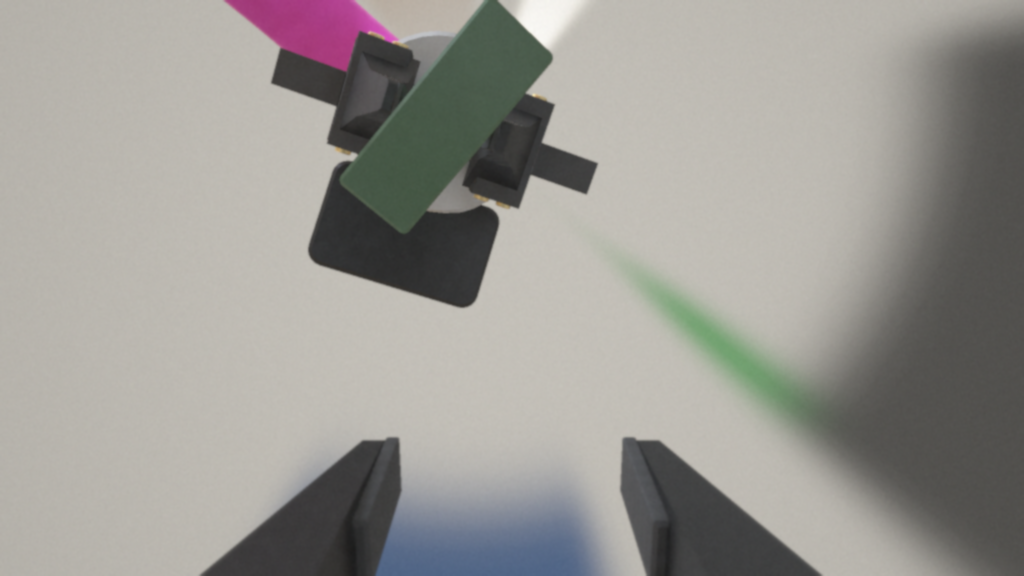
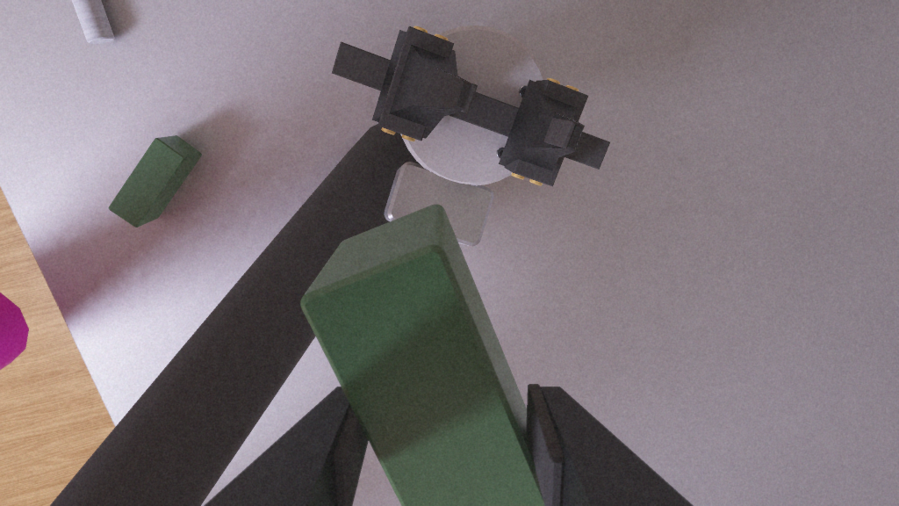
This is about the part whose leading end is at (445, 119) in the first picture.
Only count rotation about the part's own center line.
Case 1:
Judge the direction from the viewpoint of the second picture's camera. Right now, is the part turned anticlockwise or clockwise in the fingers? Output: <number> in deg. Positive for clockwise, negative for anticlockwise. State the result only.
-22
